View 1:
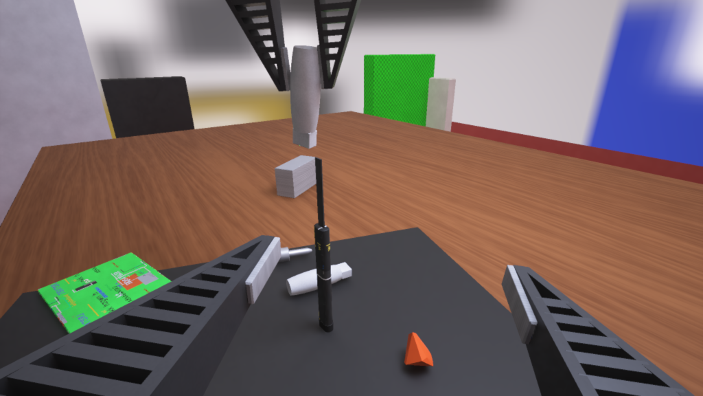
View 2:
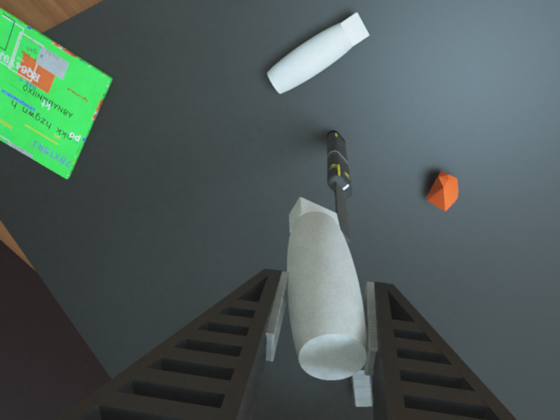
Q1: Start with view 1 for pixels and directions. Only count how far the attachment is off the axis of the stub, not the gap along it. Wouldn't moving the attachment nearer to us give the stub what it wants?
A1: Yes
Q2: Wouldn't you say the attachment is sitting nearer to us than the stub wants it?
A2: No
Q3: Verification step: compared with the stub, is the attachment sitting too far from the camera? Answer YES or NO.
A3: YES
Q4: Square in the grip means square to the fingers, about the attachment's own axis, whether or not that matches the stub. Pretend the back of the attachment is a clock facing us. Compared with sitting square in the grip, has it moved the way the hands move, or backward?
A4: It has moved the way the hands move, 26°.
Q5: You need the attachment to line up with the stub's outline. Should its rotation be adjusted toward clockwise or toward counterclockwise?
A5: It should be adjusted toward clockwise.
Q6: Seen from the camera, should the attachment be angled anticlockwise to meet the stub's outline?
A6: No
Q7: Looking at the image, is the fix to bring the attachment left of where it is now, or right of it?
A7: The fix is to bring it right.
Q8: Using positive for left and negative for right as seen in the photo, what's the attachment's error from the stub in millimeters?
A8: +9 mm
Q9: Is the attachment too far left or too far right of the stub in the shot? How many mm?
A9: Left, 9 mm
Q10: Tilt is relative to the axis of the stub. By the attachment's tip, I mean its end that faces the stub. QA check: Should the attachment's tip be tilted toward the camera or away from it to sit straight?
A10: The tip should be tilted 8° toward the camera.
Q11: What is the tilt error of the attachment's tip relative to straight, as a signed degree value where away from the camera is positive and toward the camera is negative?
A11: +8°
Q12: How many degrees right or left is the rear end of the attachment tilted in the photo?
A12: 4° right.
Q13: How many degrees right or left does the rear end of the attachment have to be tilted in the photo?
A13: 4° left.
